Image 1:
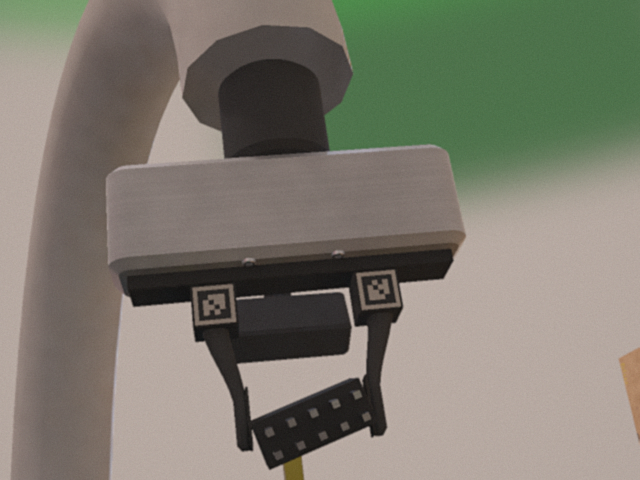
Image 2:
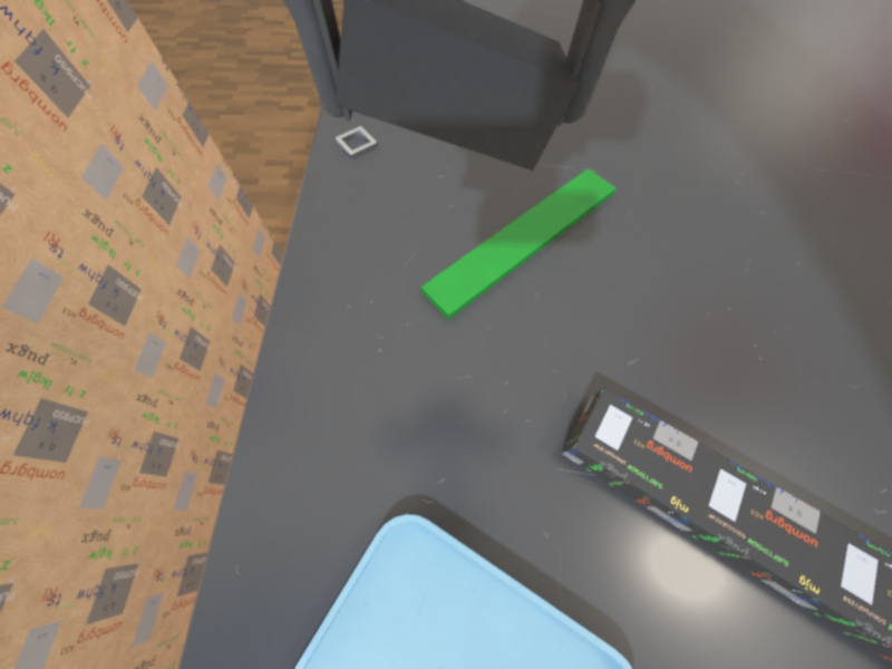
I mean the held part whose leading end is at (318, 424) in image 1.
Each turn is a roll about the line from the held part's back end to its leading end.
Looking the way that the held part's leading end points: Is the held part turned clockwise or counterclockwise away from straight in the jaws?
clockwise
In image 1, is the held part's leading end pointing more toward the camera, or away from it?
toward
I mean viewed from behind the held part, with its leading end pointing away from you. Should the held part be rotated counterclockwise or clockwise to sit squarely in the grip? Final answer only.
counterclockwise
